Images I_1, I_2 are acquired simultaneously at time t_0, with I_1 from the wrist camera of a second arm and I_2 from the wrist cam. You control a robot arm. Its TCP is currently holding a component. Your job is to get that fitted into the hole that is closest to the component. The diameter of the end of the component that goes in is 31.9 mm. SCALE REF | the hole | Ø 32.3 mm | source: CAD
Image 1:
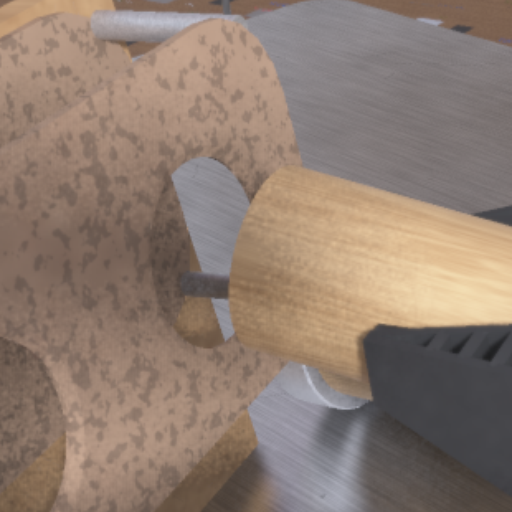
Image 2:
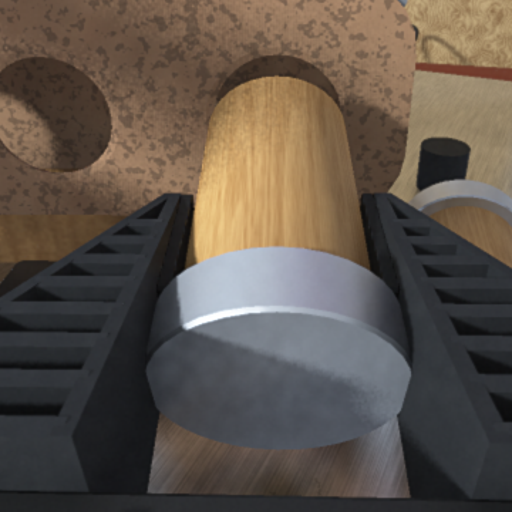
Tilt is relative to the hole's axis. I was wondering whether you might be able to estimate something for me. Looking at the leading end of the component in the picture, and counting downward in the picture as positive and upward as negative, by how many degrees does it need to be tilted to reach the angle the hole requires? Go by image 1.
+11°
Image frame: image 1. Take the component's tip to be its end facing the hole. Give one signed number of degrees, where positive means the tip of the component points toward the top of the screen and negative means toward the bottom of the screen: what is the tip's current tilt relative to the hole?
11
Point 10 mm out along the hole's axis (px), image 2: [277, 133]
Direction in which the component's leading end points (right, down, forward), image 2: [0.03, -0.63, 0.78]
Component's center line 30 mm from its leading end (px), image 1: [444, 307]
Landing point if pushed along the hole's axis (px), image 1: [213, 254]
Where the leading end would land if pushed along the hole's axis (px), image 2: [276, 118]
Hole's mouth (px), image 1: [214, 254]
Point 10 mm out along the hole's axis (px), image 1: [267, 258]
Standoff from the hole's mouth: 12 mm
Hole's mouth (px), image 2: [277, 118]
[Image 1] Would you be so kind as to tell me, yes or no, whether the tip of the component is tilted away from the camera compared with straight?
No
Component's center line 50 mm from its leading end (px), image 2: [277, 321]
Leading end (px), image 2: [276, 136]
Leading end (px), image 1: [276, 258]
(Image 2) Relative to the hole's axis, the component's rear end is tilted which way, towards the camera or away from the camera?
Away
